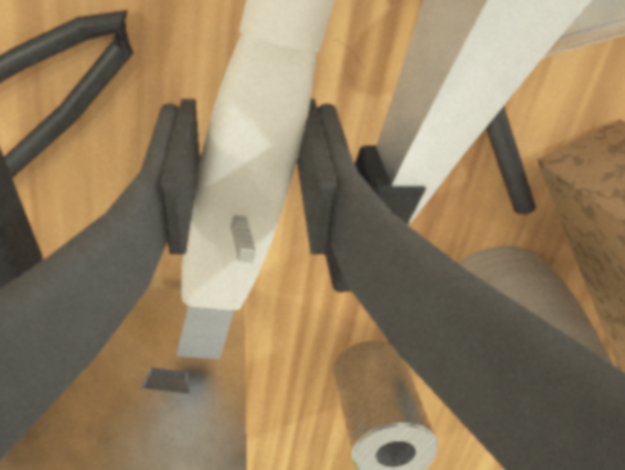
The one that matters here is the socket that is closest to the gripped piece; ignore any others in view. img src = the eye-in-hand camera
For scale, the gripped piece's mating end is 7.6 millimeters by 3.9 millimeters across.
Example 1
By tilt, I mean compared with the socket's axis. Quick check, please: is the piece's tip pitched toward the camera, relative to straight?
Yes

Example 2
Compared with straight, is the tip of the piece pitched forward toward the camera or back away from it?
The tip is pitched forward toward the camera.

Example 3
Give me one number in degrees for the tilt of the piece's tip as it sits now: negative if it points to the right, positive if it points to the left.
+3°

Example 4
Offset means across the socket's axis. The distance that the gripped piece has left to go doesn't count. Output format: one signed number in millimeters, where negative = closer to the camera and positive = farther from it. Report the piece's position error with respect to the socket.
4.7

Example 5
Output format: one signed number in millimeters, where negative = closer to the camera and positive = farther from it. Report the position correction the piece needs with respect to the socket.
-4.7

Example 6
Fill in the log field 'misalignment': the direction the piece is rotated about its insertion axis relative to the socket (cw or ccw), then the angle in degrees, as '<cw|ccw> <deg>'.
ccw 7

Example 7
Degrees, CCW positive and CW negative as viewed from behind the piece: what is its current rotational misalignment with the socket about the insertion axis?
7°

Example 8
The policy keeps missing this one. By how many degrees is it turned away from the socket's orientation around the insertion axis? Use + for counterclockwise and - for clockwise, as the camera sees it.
7°

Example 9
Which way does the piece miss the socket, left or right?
right

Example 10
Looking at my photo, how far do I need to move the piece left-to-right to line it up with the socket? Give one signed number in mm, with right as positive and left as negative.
-4.1 mm
